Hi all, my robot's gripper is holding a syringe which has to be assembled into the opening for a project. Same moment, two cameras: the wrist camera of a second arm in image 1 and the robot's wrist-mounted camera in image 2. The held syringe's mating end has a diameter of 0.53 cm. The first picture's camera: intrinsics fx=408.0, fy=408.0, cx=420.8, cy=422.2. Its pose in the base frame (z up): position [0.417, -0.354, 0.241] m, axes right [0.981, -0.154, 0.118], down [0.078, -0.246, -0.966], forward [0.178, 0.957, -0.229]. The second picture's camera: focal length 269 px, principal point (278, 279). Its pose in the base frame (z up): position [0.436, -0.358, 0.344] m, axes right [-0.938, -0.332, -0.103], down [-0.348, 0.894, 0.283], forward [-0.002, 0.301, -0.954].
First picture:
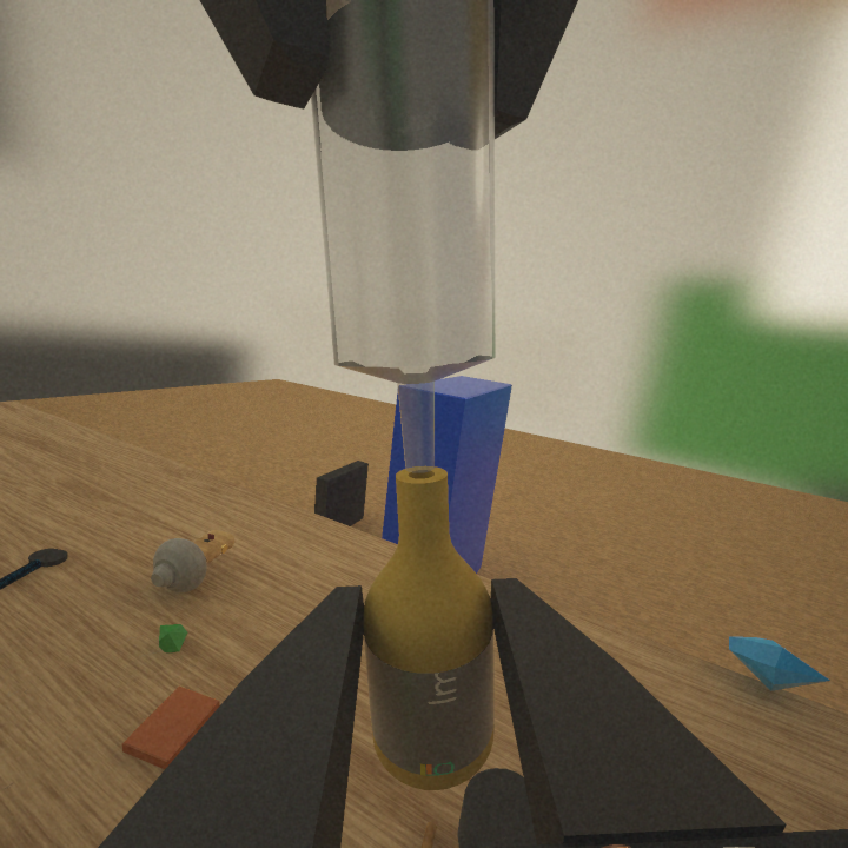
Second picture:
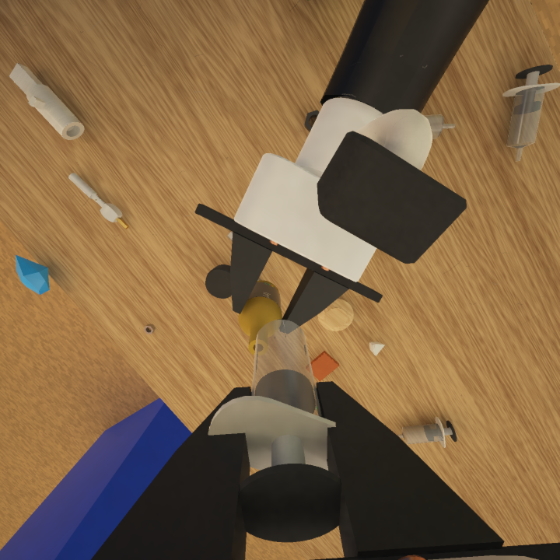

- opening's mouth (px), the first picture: (421, 474)
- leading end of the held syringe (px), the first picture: (419, 468)
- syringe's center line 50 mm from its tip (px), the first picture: (401, 76)
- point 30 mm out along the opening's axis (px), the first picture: (414, 329)
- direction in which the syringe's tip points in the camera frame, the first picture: [0.04, 0.98, 0.21]
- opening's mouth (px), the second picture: (258, 347)
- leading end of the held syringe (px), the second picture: (279, 322)
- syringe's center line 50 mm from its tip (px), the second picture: (284, 402)
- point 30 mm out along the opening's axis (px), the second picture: (255, 387)
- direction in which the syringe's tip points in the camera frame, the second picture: [-0.03, -0.38, 0.93]
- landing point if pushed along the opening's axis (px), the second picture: (278, 313)
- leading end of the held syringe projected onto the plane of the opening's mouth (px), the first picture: (422, 528)
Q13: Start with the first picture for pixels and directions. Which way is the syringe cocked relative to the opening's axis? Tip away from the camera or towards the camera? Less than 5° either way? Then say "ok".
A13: ok
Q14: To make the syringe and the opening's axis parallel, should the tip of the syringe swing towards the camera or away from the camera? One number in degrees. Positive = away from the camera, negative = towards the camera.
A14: 0
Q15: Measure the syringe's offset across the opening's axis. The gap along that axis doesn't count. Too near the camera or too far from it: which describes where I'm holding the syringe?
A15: Too near the camera.
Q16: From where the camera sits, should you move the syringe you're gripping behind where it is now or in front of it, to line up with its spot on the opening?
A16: Behind
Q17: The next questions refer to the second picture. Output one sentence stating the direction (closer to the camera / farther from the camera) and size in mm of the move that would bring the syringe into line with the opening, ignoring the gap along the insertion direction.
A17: Move it 22.3 mm farther from the camera.
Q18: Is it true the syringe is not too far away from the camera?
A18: Yes
